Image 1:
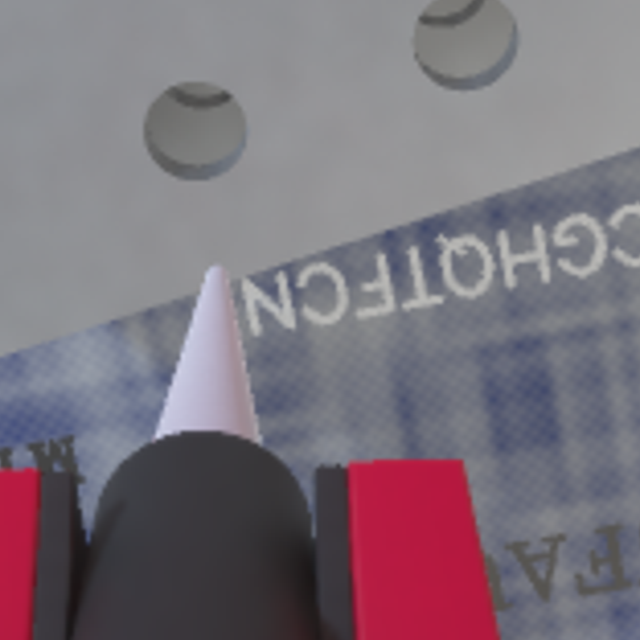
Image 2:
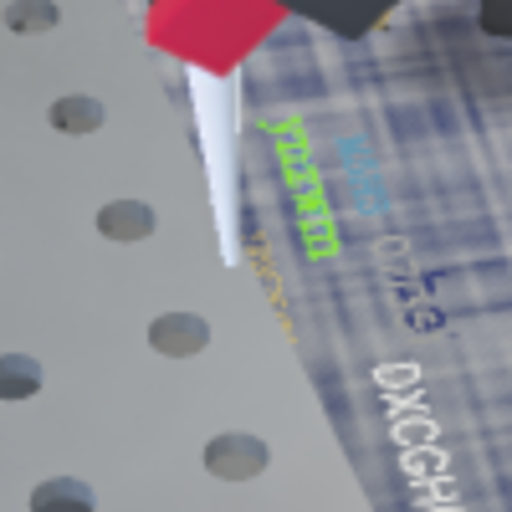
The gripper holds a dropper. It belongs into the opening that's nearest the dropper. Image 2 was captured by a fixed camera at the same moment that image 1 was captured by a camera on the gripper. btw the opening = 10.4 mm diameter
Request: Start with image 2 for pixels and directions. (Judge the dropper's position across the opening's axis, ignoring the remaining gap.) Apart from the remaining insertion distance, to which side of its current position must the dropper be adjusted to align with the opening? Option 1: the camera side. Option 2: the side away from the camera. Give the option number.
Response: 1

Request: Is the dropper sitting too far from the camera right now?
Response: Yes

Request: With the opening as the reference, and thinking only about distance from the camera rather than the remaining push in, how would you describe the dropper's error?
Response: Further from the camera than the target

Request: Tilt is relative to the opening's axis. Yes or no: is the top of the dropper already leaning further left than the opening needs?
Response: yes

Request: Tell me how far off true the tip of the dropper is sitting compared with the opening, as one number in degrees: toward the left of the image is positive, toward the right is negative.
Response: -3°
